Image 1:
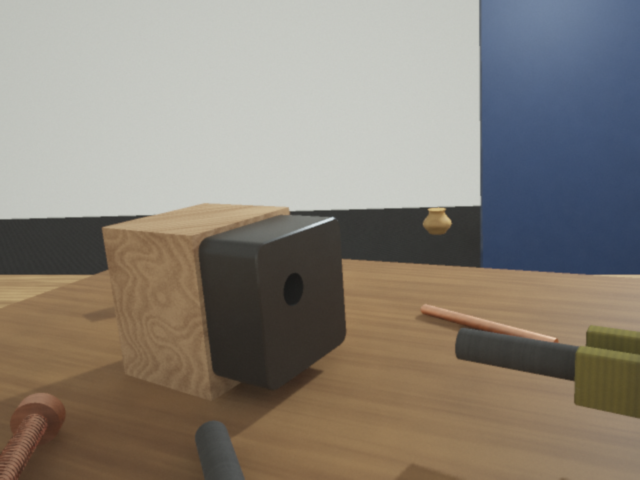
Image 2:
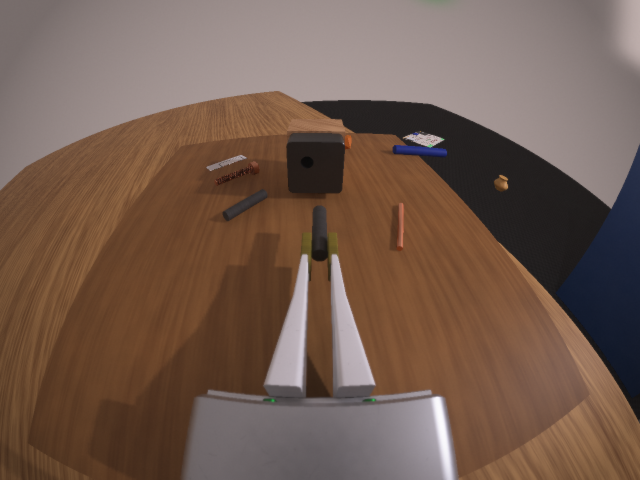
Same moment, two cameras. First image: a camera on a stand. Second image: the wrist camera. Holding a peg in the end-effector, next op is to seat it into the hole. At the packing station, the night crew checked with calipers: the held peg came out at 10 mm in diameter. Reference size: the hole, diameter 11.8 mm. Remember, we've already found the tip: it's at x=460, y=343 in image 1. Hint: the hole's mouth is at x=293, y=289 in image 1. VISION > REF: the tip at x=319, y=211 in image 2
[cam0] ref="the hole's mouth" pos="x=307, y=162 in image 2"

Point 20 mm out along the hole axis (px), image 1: x=342, y=296
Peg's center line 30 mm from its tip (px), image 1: x=561, y=361
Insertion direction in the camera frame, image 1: [-0.83, -0.07, 0.55]
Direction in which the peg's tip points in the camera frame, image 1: [-0.83, -0.07, 0.55]
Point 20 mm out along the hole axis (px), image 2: x=306, y=172
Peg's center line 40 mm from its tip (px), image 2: x=319, y=247
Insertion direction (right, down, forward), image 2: [0.00, -0.67, 0.75]
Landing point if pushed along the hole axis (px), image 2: x=319, y=177
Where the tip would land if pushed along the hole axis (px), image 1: x=314, y=318

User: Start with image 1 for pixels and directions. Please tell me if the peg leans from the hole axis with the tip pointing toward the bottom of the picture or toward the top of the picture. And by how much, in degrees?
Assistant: 0°

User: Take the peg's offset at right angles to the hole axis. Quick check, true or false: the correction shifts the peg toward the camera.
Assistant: True

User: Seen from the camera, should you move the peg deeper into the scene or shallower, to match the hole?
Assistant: Shallower
